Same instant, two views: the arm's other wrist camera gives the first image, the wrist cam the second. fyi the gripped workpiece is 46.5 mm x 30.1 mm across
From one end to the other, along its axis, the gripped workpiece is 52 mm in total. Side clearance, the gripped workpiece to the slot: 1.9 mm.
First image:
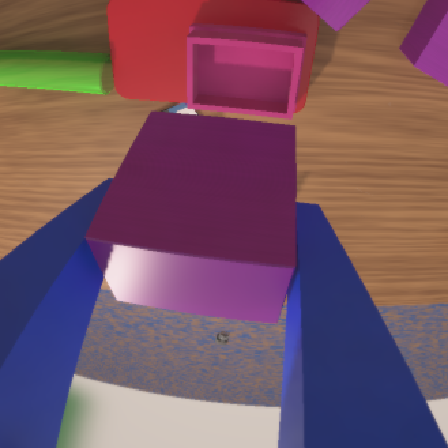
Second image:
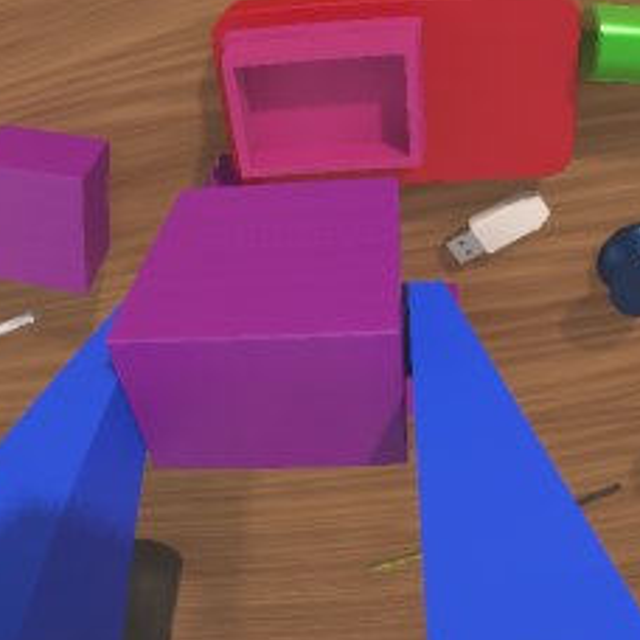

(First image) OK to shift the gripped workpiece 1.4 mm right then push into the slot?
Not yet. That move goes the wrong way. Swing the gripped workpiece's tail end 3.2° toward the camera, pivoting on its leading end. Move the gripped workpiece 1.4 mm left. Then slide it straight in.
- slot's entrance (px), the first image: (241, 78)
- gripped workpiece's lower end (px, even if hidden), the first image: (221, 153)
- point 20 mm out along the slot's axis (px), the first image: (235, 95)
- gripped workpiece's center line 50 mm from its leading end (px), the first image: (190, 283)
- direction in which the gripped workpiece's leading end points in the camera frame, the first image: [0.06, -0.70, 0.71]
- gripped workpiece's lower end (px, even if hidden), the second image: (295, 243)
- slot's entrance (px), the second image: (323, 112)
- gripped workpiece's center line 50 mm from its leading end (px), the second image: (263, 402)
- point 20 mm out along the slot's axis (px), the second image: (318, 142)
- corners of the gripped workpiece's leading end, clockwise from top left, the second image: (184, 190), (395, 177), (402, 292), (209, 301)
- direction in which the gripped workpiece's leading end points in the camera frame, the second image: [-0.04, -0.55, 0.83]
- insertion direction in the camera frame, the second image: [-0.05, -0.60, 0.80]
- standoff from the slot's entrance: 66.7 mm
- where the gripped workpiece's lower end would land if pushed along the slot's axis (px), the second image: (318, 116)
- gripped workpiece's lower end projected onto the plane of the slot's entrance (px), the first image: (244, 77)

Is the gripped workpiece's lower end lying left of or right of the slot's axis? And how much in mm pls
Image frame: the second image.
left, 1.3 mm

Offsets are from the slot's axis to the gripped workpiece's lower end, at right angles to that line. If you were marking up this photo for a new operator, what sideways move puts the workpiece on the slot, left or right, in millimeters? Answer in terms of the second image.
Right, 1.3 mm

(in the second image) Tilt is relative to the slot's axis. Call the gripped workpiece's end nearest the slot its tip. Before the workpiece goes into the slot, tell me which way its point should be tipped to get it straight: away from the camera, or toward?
Toward

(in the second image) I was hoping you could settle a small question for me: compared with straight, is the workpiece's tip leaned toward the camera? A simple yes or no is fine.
No
